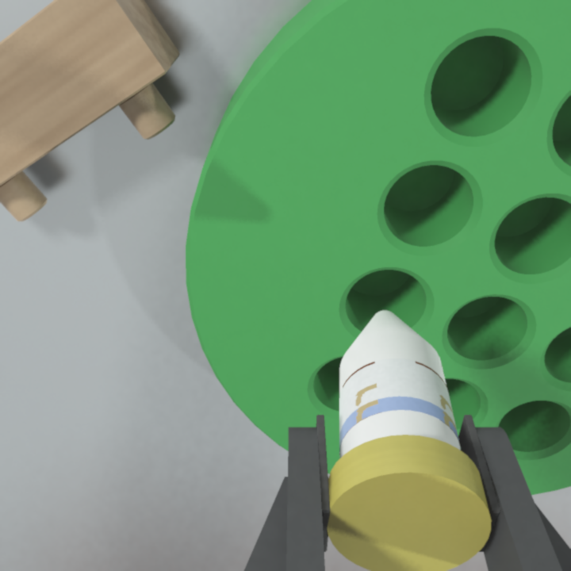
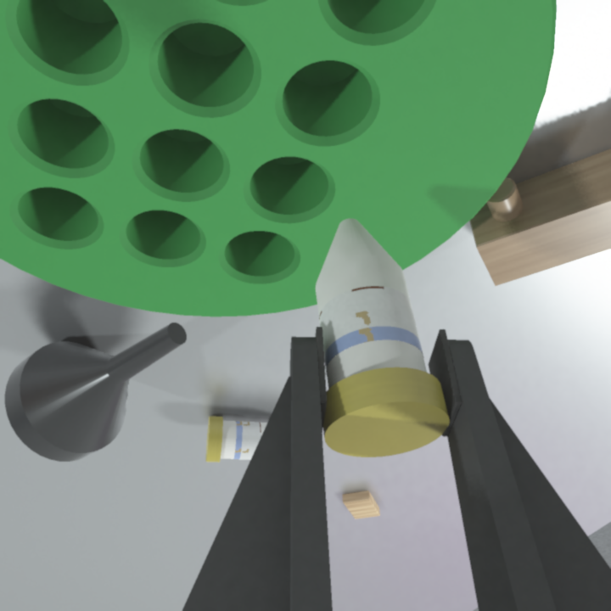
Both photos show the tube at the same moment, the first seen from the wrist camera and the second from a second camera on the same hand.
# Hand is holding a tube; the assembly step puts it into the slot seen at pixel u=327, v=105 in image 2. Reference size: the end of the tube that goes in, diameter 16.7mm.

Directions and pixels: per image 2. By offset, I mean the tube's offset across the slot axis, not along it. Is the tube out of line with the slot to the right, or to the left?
right
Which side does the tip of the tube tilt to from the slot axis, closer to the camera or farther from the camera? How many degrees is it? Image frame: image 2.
0°
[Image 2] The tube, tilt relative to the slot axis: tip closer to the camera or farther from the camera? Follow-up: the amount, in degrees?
0°
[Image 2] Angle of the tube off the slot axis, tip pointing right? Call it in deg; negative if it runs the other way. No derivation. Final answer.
-3
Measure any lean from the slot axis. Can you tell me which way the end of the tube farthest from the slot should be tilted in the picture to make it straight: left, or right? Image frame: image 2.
Left
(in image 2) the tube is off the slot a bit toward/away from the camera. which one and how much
away, 13 mm
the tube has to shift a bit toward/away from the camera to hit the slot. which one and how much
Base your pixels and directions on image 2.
toward, 13 mm
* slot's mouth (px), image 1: (386, 308)
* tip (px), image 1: (384, 319)
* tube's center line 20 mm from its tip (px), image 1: (392, 392)
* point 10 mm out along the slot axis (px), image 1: (392, 334)
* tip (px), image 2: (349, 225)
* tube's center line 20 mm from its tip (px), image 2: (363, 306)
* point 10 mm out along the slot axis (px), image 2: (330, 136)
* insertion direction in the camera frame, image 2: [-0.04, -0.81, 0.59]
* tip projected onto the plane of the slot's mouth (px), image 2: (341, 152)
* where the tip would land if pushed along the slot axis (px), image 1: (372, 261)
